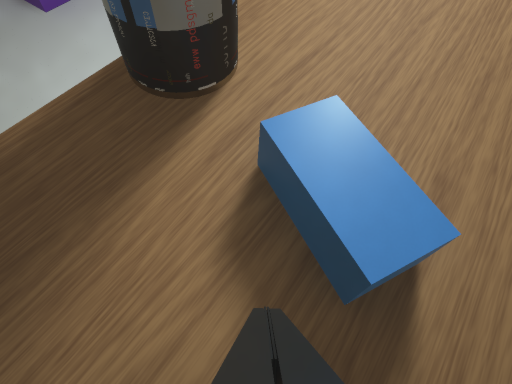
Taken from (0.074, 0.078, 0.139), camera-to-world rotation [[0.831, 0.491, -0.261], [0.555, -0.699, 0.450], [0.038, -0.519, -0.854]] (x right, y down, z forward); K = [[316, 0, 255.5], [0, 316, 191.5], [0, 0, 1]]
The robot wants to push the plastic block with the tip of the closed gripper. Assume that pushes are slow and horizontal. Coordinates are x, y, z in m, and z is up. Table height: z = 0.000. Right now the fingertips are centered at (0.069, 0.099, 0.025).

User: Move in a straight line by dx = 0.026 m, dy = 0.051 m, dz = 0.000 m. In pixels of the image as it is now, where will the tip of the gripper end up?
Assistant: (392, 243)

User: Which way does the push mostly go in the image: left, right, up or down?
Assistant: right

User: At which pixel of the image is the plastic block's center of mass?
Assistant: (340, 192)

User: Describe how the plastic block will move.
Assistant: It slides, and turns counterclockwise by about 25° (seen from above).

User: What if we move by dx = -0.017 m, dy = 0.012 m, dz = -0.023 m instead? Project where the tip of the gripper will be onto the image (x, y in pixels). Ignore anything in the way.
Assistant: (244, 280)

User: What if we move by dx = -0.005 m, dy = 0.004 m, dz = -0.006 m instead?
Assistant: (259, 303)
